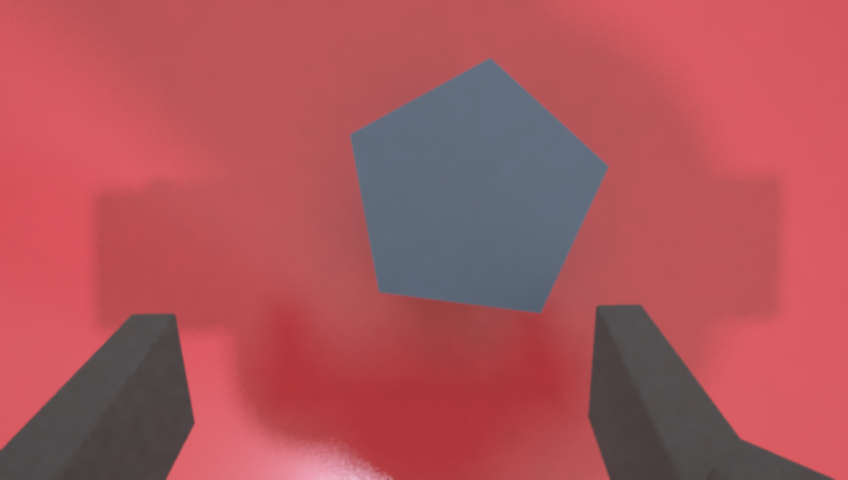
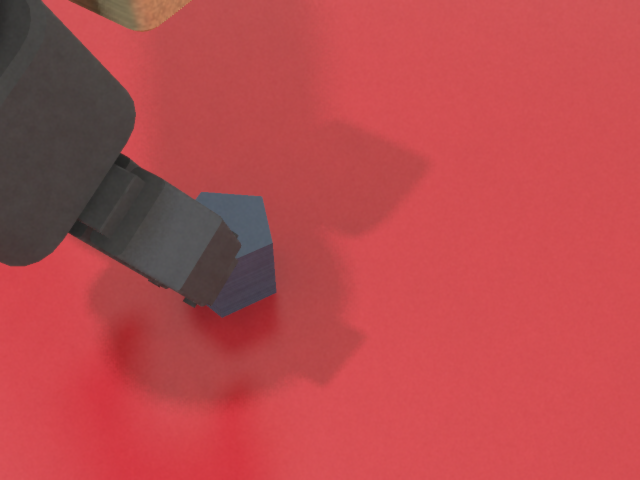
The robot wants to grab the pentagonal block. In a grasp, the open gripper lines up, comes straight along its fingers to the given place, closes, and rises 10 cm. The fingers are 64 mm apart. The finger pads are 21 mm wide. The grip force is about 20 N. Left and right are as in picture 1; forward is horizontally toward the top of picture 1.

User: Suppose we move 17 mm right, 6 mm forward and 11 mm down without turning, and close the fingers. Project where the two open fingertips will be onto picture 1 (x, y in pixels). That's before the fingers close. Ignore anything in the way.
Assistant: [306, 326] and [675, 319]

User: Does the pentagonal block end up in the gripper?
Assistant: No.

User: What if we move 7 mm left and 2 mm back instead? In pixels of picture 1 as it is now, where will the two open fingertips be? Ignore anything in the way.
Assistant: [139, 382] and [544, 375]

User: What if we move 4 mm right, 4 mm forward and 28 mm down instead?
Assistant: [259, 331] and [582, 325]

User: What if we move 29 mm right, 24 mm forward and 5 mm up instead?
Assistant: [366, 215] and [790, 206]

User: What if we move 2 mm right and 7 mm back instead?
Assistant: [199, 413] and [606, 406]

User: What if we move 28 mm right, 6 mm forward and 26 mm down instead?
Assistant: [376, 322] and [707, 316]

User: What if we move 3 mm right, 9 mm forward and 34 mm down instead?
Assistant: [260, 305] and [568, 299]
